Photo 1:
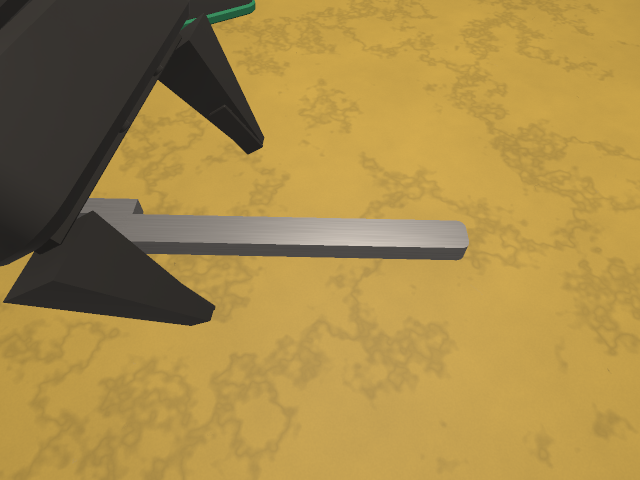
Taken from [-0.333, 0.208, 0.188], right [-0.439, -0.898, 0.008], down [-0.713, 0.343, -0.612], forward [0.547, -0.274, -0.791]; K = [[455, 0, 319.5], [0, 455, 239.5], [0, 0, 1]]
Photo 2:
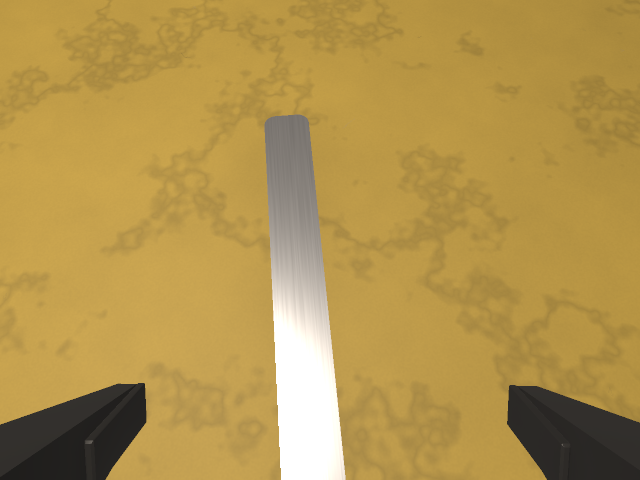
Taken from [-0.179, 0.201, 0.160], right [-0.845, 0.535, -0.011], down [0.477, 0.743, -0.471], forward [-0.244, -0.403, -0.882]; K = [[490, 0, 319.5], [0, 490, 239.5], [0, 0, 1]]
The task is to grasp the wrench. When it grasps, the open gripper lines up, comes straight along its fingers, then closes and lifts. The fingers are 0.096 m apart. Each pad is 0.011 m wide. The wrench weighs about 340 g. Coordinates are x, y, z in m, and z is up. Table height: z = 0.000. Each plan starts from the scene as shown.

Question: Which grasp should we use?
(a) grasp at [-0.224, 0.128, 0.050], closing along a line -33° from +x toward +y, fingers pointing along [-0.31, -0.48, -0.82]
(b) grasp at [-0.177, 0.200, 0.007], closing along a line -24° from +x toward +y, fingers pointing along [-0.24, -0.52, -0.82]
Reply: (b)

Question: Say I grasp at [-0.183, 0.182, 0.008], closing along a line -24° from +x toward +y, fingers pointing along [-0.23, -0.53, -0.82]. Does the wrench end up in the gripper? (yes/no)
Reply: yes

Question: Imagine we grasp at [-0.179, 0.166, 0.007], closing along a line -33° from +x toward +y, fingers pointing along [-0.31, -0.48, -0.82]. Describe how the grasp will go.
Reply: It's held firmly, and lifts cleanly.

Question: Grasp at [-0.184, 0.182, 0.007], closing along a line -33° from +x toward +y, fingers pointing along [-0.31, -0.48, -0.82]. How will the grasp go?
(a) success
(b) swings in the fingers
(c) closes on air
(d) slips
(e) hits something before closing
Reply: a

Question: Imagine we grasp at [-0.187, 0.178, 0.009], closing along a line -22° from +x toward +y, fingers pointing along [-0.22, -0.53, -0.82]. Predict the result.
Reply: It's held firmly, and lifts cleanly.
